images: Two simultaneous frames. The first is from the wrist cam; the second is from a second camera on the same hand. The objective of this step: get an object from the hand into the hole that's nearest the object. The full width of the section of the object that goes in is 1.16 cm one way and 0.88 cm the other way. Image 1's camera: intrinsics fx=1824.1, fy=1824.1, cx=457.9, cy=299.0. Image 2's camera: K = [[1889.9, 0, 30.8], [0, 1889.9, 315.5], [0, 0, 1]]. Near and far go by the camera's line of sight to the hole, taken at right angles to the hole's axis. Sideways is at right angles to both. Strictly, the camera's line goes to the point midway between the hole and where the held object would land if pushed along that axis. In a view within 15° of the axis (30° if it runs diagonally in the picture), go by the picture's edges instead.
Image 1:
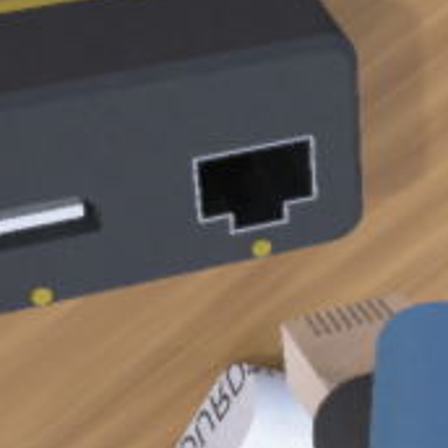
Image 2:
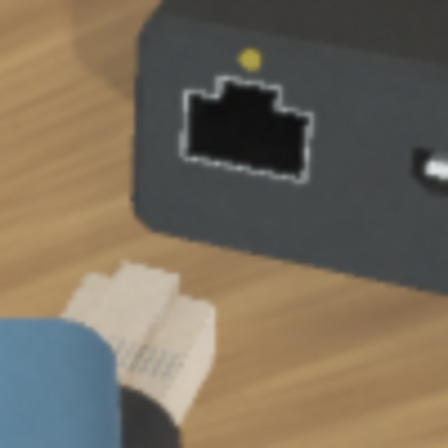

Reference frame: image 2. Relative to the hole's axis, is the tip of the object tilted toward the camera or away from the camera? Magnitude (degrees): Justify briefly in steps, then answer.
If it were straight, the object would be seen about 40° from end-on
It's seen about 45° from end-on
Its tail end leans 45 - 40 = 5° away from the camera, so its tip points toward the camera
Answer: toward, 5°

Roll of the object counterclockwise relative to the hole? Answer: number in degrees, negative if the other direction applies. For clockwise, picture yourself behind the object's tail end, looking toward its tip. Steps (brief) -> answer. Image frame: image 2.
Across its tip, its midline runs from (91, 299) to (215, 331)
Matched to the hole, that would run from (91, 299) to (215, 331)
So it's rolled about 0°
Answer: 0

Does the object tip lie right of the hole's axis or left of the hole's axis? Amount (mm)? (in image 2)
right, 0.9 mm
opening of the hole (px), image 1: (255, 178)
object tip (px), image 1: (343, 336)
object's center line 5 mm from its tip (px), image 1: (362, 363)
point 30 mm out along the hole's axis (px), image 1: (348, 342)
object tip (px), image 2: (152, 315)
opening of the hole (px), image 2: (245, 135)
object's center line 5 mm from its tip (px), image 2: (131, 351)
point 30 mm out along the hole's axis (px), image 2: (148, 302)
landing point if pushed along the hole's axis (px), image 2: (250, 146)
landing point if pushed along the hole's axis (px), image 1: (250, 170)

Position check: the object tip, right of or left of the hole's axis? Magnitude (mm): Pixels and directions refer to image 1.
left, 0.1 mm
